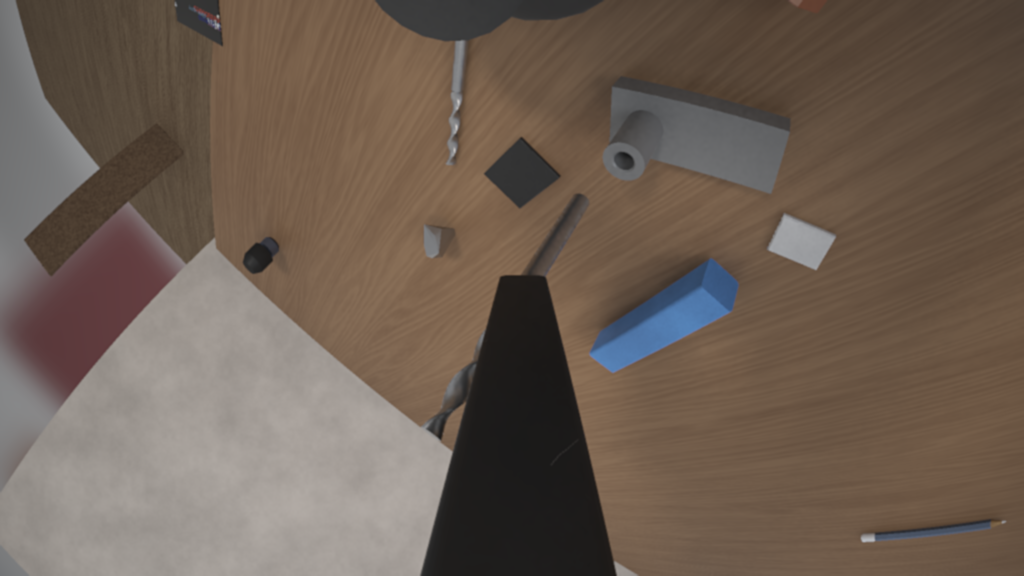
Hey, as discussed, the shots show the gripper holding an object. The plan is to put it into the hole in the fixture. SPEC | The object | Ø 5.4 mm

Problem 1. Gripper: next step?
Move the object 4.4 mm right and 2.9 mm toward the camera. Then slide it straight in.
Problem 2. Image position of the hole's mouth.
[623, 161]
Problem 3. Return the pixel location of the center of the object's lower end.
[581, 199]
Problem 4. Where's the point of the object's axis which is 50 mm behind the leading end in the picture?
[495, 334]
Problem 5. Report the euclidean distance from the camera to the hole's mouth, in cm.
15.6 cm
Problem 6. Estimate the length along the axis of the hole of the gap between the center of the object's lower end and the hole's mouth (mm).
22.0 mm
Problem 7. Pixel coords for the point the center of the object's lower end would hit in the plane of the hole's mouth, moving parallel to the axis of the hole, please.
[607, 160]
